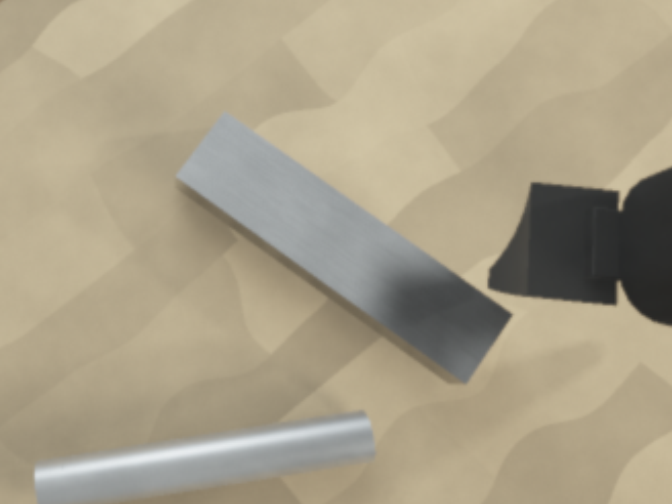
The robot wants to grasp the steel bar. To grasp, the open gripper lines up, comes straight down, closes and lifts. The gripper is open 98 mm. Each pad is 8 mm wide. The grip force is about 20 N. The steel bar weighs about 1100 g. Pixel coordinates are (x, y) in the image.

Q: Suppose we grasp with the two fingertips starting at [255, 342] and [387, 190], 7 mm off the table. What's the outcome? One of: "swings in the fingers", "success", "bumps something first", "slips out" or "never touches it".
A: success
